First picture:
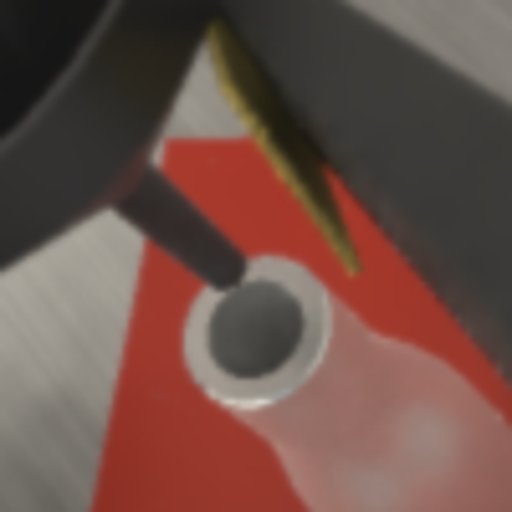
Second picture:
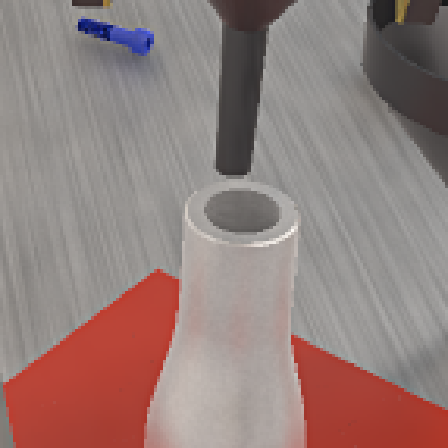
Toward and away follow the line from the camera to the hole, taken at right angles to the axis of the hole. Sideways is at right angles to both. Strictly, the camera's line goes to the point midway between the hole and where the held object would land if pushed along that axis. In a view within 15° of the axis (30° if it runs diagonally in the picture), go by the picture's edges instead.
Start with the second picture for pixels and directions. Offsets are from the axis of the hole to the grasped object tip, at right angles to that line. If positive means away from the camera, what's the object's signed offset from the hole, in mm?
-3 mm

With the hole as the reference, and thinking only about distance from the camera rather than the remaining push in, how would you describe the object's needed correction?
Further from the camera

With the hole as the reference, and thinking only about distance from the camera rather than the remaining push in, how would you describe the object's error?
Closer to the camera than the target

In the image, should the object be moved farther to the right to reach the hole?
Yes

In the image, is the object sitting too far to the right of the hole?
No
